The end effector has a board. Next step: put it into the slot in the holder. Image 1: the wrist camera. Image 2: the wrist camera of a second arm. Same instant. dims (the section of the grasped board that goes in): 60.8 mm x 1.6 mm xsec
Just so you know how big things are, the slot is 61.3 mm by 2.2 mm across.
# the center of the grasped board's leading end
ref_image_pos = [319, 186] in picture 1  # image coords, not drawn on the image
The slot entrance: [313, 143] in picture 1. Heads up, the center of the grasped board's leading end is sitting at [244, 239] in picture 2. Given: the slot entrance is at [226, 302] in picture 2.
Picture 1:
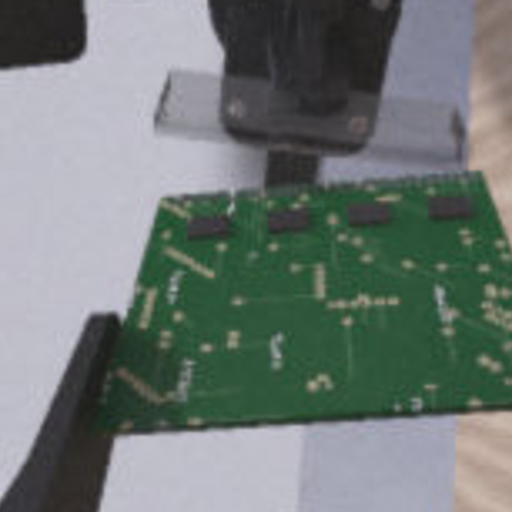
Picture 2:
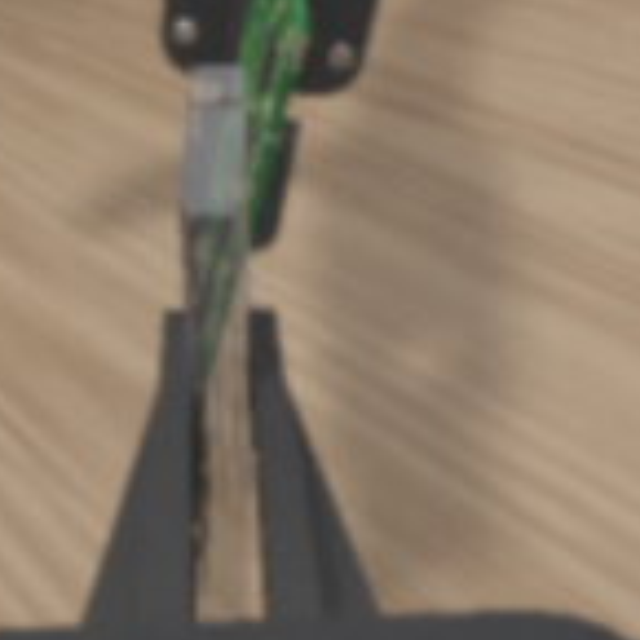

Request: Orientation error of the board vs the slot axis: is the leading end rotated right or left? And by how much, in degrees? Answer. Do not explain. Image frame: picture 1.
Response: 0 degrees

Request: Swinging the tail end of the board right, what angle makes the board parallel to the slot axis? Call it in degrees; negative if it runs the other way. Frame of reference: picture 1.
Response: 0

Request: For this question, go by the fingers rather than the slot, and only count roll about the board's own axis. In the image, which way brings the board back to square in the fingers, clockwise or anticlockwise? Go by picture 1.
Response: clockwise

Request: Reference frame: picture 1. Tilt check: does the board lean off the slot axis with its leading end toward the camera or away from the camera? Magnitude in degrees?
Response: 0 degrees

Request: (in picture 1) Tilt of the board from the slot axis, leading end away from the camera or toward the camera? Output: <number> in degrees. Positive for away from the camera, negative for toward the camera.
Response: 0

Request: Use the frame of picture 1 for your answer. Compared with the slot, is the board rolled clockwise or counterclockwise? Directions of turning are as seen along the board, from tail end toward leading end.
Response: counterclockwise

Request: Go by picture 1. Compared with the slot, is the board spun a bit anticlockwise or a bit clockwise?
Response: anticlockwise

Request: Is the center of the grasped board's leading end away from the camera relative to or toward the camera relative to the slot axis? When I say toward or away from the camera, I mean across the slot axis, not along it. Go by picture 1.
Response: away

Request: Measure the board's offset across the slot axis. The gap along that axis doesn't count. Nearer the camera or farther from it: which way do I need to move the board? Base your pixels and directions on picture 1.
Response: Nearer the camera.

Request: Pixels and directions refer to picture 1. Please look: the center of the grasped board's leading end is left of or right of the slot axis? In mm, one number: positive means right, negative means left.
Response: 1
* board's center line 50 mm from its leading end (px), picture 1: [325, 371]
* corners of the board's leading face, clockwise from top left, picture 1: [165, 195], [476, 170], [476, 177], [167, 202]
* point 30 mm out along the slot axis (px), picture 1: [315, 223]
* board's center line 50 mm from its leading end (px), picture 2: [249, 55]
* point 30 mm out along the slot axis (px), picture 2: [231, 161]
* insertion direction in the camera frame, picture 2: [-0.03, 0.56, -0.83]
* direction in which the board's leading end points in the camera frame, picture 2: [-0.04, 0.56, -0.83]
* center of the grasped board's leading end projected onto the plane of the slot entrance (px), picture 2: [242, 310]
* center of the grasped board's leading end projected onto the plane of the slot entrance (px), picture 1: [318, 152]

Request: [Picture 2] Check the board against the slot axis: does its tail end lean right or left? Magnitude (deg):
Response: 0 degrees

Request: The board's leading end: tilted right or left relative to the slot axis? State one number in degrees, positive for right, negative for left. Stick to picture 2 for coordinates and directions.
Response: 0
